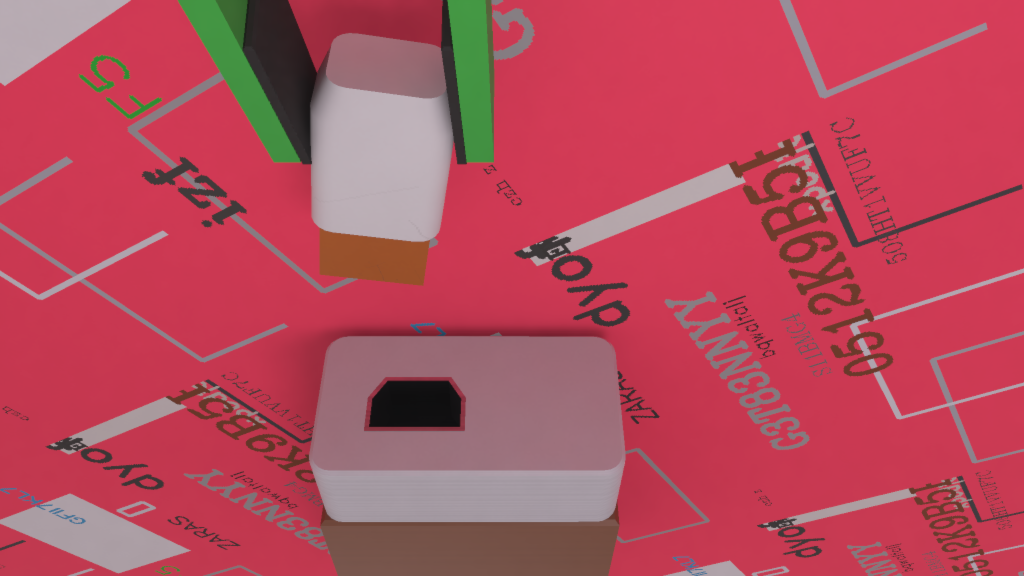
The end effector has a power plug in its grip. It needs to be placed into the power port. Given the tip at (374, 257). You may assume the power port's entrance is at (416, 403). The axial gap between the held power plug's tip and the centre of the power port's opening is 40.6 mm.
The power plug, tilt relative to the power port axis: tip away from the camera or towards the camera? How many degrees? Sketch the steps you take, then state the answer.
Tip at (374, 257)
30 mm back along its center line: (383, 135)
If it were straight, that would be at (353, 129)
The difference has a component of 7.8 px towards the camera
At about 4.07 px/mm, that's 7.8 / 4.07 = 1.9 mm
Its back end leans asin(1.9 / 30) = 4° that way, so its tip points away from the camera
Final answer: 4° away
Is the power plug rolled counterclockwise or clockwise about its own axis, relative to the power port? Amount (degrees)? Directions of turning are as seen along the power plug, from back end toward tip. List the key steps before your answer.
Across its tip, its midline runs from (323, 251) to (425, 263)
Matched to the power port, that would run from (323, 252) to (425, 263)
So it's rolled about 0°
Final answer: 0°
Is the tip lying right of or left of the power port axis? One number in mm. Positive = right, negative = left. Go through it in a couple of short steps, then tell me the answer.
Tip at (374, 257), power port at (416, 403)
Gap along the axis ≈ 40.6 mm
Pushed straight in, it lands at (395, 382)
Its miss has a component of 17.6 px left
Scale that way ≈ 4.65 px/mm
Offset = 17.6 / 4.65 = 3.8 mm
Final answer: -3.8
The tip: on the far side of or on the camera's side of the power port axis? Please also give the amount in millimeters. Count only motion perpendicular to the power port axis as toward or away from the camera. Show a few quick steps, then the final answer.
Tip at (374, 257), power port at (416, 403)
Gap along the axis ≈ 40.6 mm
Pushed straight in, it lands at (395, 382)
Its miss has a component of 24.0 px away from the camera
Scale that way ≈ 3.82 px/mm
Offset = 24.0 / 3.82 = 6.3 mm
Final answer: 6.3 mm to the far side
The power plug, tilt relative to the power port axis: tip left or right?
left
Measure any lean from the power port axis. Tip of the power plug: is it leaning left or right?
Left.
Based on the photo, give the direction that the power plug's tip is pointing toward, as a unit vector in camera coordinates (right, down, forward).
[-0.17, 0.61, 0.77]
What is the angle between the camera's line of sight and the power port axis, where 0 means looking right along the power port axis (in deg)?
33
